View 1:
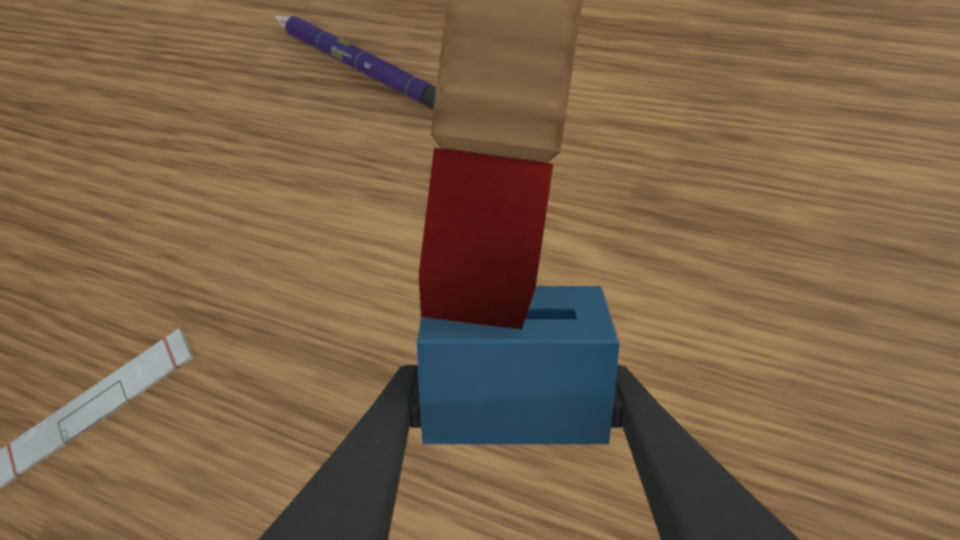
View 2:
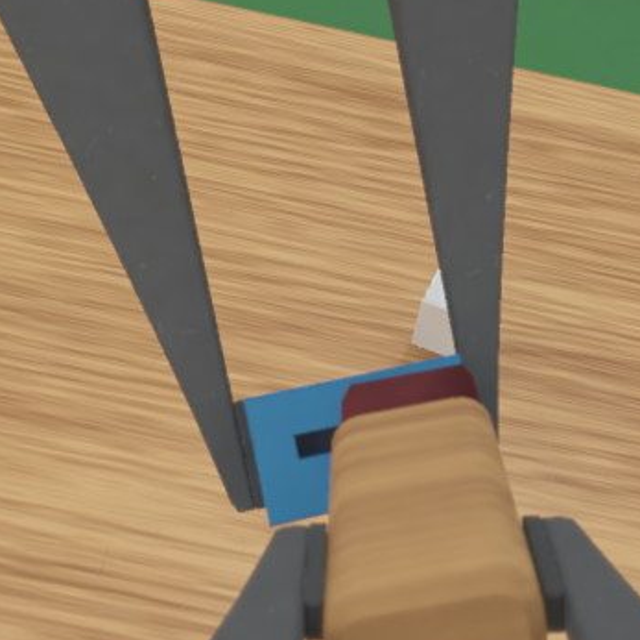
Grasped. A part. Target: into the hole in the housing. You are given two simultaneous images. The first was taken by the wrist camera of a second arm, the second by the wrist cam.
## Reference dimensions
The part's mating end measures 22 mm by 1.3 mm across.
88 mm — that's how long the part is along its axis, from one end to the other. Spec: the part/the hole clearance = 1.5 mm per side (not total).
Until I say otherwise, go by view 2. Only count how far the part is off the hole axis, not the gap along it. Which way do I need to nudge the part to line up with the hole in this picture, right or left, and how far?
Left, 6.4 mm
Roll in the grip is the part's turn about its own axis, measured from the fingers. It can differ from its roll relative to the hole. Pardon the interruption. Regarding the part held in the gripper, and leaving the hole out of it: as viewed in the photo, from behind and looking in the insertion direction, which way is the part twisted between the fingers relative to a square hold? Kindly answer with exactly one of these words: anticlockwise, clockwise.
anticlockwise
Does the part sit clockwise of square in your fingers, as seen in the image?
No
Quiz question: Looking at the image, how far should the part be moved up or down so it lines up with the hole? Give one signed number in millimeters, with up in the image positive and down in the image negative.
-9.6 mm
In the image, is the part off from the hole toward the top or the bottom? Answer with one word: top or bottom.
top
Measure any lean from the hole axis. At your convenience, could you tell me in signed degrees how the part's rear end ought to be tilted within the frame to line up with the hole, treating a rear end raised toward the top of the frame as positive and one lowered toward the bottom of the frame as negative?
+21°
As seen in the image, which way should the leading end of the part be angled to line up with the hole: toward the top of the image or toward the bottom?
bottom
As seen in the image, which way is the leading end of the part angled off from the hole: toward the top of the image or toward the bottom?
top
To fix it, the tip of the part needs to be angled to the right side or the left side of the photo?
It needs to be angled to the left side.
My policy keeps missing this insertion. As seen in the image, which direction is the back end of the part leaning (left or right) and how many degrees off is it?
Left, 3 degrees
